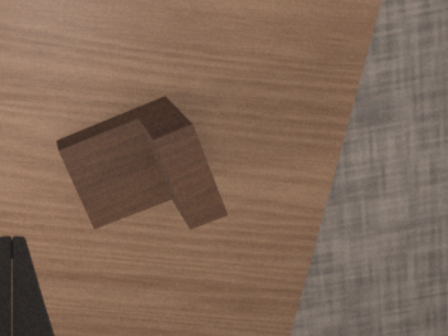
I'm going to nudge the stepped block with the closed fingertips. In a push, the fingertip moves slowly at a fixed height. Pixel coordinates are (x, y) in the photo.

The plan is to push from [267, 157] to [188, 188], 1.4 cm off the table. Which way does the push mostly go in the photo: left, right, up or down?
left

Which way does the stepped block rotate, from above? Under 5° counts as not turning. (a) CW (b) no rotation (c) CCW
a
